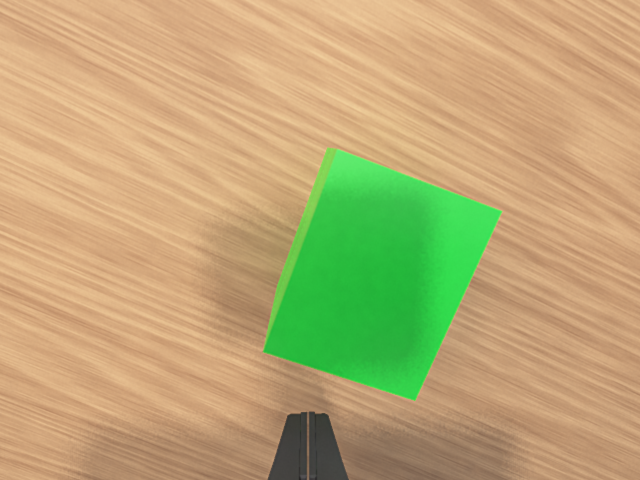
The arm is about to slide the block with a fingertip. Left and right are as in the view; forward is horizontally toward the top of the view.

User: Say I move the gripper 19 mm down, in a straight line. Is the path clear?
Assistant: Yes

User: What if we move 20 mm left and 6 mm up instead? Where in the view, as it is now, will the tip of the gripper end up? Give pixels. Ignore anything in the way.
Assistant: [212, 444]
